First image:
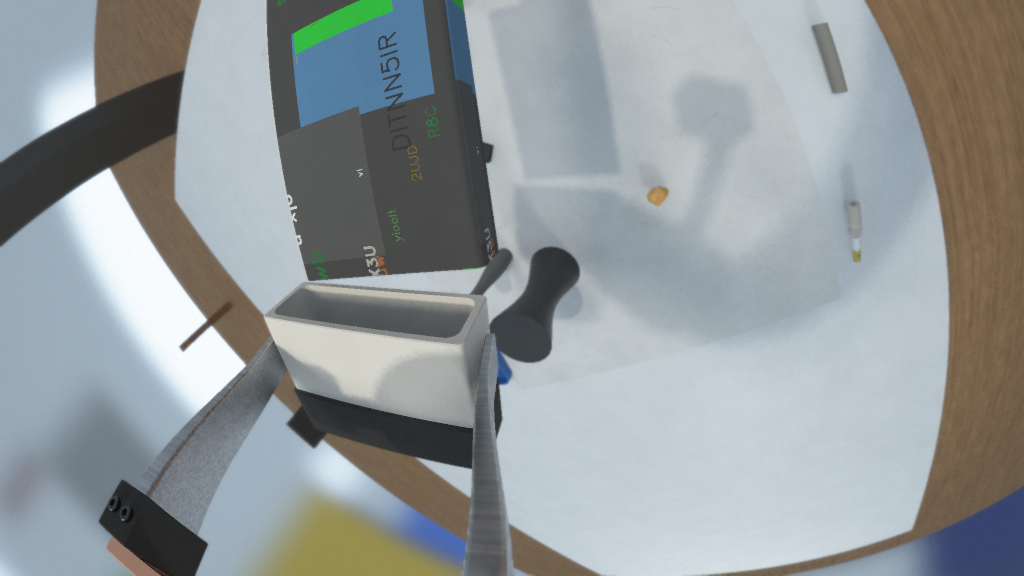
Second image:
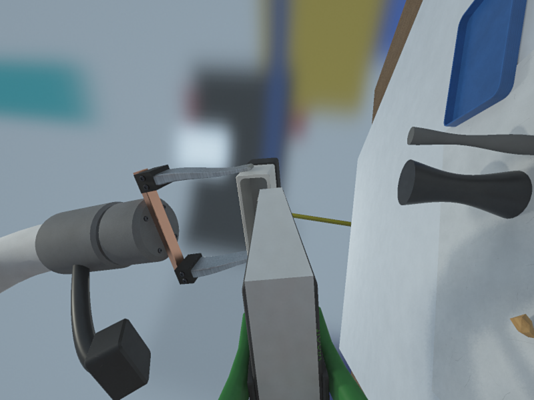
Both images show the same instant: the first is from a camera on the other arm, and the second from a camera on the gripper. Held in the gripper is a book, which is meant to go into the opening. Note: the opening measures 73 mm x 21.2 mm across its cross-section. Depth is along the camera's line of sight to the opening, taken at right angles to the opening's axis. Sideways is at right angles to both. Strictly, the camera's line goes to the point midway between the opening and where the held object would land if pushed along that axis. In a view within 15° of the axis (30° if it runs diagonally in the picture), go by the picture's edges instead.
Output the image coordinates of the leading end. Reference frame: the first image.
(394, 266)
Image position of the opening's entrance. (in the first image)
(363, 307)
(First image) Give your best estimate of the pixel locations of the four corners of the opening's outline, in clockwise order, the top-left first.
(270, 313), (304, 284), (478, 298), (456, 339)
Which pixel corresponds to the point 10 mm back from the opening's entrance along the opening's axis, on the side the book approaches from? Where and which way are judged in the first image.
(356, 280)
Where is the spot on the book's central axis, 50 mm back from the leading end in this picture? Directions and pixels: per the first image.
(367, 120)
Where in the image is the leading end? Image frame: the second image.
(274, 232)
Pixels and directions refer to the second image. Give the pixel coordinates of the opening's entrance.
(258, 221)
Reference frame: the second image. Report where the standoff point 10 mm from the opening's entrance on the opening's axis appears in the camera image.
(255, 226)
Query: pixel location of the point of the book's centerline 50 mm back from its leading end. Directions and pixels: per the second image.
(277, 262)
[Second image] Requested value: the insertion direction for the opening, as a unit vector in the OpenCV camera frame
[0.13, -0.36, 0.93]
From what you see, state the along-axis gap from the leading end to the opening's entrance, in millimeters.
8 mm
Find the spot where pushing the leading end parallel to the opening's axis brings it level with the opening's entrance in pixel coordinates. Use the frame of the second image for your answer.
(275, 227)
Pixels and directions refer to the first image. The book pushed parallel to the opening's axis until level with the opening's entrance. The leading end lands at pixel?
(399, 287)
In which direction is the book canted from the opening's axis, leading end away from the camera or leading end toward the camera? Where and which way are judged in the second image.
away
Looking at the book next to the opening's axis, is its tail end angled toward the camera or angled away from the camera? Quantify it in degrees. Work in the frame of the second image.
toward, 10°
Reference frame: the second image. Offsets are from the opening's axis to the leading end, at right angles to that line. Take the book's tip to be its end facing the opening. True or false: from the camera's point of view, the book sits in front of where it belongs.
False
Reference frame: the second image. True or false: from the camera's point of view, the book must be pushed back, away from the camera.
False
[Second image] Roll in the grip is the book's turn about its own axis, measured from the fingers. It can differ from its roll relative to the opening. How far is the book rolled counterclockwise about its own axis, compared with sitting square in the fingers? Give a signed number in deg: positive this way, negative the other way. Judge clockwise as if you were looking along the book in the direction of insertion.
0
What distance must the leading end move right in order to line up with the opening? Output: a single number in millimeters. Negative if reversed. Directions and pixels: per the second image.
-15
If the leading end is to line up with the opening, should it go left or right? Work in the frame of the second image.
left
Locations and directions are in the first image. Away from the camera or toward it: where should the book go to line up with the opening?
Toward it
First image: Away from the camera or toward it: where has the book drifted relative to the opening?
Away from it
